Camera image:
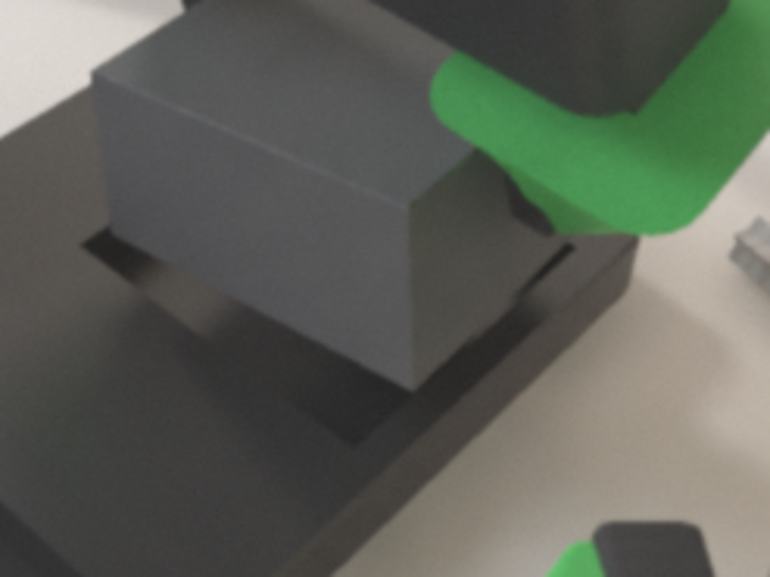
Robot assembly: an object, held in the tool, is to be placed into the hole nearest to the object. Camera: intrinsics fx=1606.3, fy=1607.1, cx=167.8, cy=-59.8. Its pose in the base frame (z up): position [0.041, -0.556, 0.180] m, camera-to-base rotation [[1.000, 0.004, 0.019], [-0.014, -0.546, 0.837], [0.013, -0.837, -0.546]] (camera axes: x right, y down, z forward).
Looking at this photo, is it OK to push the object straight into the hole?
Not yet. Swing the object's back end 7° to the right and 4° nearer to the camera, pivoting on its leading end. Move the object 5.4 mm to the left and 4.1 mm further from the camera. Then push it straight in.
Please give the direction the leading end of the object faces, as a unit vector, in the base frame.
[0.11, -0.10, -0.99]
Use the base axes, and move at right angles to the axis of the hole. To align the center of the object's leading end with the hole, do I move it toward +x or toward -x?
-x
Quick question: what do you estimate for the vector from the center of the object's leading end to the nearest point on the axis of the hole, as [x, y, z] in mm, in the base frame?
[-4.6, 5.0, 0.0]
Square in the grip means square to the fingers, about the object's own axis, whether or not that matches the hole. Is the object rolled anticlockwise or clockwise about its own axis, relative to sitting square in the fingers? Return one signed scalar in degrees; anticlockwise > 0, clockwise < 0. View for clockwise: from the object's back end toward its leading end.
4
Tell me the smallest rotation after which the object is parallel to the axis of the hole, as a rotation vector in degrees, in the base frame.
[6, 6, 0]
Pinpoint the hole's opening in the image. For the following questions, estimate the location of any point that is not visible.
(328,246)
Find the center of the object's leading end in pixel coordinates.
(369,210)
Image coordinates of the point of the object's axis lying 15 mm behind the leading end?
(365,123)
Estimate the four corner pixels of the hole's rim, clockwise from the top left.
(78,245), (308,90), (577,247), (354,449)
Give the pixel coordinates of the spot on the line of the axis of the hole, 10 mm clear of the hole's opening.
(333,196)
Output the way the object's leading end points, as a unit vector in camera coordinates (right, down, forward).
[0.09, 0.88, 0.46]
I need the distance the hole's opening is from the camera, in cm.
24.6 cm
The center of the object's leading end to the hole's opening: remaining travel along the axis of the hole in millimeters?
11.8 mm
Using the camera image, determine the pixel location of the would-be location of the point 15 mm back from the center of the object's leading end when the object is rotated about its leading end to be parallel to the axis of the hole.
(378,129)
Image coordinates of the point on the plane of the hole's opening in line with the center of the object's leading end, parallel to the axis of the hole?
(362,270)
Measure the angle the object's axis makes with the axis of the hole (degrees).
8
